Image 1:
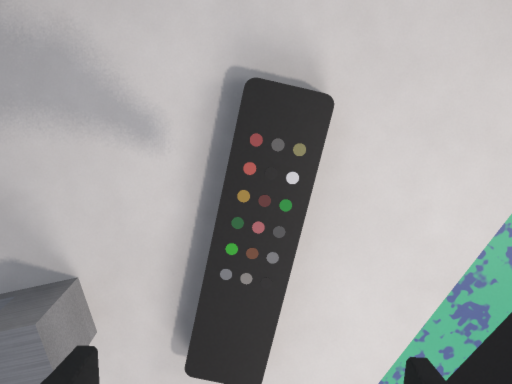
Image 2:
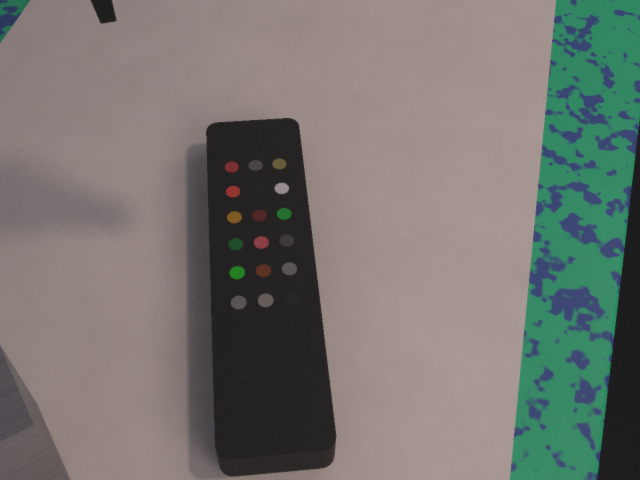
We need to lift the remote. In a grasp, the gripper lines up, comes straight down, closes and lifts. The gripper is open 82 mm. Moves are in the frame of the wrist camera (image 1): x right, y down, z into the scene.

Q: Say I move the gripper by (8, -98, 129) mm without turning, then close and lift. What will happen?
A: It's held firmly, and lifts cleanly.

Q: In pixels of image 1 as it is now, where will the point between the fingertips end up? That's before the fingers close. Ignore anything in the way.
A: (268, 102)

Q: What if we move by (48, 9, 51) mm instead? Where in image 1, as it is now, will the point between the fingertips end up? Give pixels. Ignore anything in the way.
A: (379, 344)

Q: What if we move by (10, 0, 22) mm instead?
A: (284, 346)

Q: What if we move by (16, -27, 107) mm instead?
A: (285, 236)
